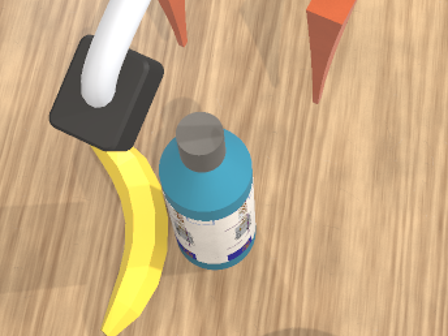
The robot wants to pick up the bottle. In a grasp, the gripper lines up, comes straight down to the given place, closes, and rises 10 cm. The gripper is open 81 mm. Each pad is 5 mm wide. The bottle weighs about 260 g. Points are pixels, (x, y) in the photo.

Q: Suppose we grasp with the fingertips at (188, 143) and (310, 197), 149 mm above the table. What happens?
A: A finger hits the bottle on the way in.
